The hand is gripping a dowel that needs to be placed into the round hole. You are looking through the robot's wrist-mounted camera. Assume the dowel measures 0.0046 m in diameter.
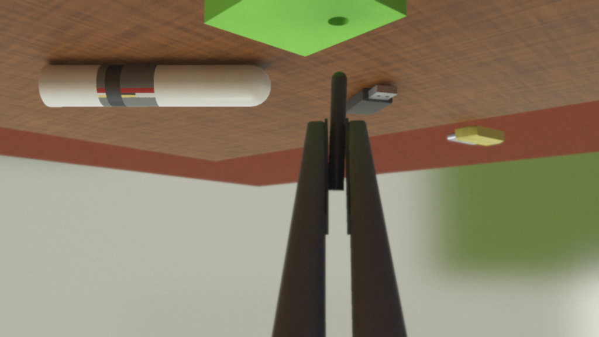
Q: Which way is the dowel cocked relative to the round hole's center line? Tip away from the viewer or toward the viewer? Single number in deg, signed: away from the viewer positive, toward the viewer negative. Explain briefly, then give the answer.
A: If it were straight, the dowel would be seen about 71° from end-on
It's seen about 74° from end-on
Its rear end leans 74 - 71 = 3° away from the viewer, so its tip points toward the viewer
So: -3
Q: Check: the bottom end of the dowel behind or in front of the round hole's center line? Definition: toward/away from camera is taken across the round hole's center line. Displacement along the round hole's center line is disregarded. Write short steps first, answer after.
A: Tip at (339, 71), round hole at (338, 21)
Gap along the axis ≈ 13.8 mm
Pushed straight in, it lands at (338, 26)
Its miss has a component of 5.2 px away from the viewer
Scale that way ≈ 1.46 px/mm
Offset = 5.2 / 1.46 = 3.6 mm
So: behind
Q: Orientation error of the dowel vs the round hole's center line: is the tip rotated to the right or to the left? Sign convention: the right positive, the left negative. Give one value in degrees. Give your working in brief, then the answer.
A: Tip at (339, 71)
30 mm back along its center line: (336, 175)
If it were straight, that would be at (340, 174)
The difference has a component of 4.4 px to the left
At about 3.56 px/mm, that's 4.4 / 3.56 = 1.2 mm
Its rear end leans asin(1.2 / 30) = 2° that way, so its tip points to the right
So: 2
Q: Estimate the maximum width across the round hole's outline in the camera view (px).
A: 21 px
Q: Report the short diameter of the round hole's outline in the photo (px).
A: 9 px
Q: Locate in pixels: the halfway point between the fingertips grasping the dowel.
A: (336, 131)
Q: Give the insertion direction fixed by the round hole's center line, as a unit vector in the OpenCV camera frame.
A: [0.00, -0.99, 0.15]
